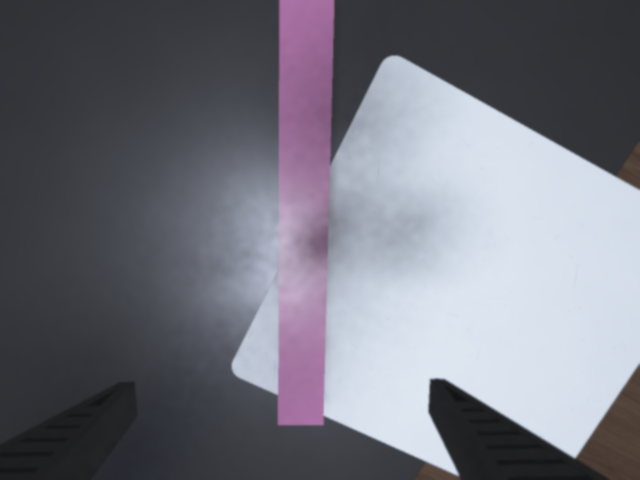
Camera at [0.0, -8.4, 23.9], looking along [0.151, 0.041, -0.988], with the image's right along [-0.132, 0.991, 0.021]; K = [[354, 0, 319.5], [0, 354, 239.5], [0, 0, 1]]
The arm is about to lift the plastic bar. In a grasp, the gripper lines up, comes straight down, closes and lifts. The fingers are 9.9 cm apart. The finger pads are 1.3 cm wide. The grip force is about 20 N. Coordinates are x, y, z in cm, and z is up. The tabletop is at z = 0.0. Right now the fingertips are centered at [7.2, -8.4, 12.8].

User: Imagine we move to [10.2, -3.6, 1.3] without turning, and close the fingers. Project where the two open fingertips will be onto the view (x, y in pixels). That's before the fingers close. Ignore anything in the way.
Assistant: [290, 345] and [436, 344]

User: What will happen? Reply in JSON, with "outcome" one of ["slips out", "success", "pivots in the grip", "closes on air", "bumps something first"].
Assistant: {"outcome": "bumps something first"}

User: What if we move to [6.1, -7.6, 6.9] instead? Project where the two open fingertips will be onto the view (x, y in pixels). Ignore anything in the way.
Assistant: [212, 309] and [410, 307]

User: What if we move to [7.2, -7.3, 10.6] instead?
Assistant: [192, 369] and [438, 366]

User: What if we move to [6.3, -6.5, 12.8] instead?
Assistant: [195, 381] and [488, 378]
